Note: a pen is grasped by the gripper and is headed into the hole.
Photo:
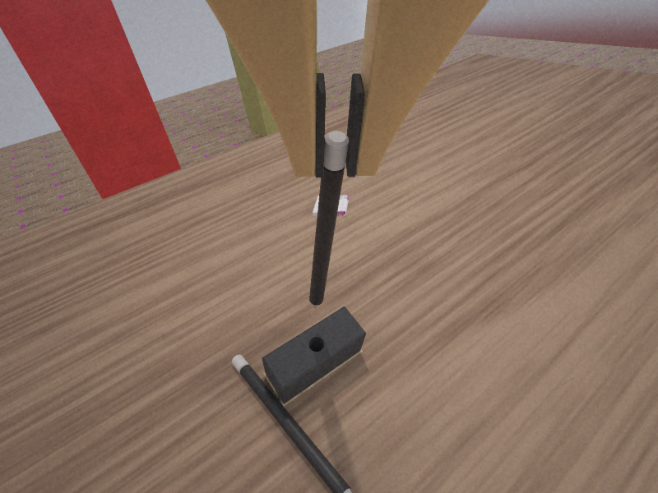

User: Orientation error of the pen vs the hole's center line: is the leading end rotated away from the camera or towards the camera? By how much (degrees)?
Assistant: 0°
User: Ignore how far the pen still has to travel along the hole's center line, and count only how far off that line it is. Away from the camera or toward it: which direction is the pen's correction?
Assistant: Toward the camera.
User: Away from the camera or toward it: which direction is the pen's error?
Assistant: Away from the camera.
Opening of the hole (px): (316, 344)
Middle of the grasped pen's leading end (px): (315, 307)
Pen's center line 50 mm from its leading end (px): (322, 253)
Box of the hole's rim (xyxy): [308, 336, 324, 351]
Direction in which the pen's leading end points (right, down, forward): [-0.09, 0.58, 0.81]
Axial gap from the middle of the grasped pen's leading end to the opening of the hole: 14 mm
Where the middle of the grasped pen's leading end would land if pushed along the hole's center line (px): (314, 319)
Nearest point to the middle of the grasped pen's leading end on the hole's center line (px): (317, 333)
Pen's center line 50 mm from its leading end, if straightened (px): (318, 252)
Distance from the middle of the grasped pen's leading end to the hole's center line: 15 mm
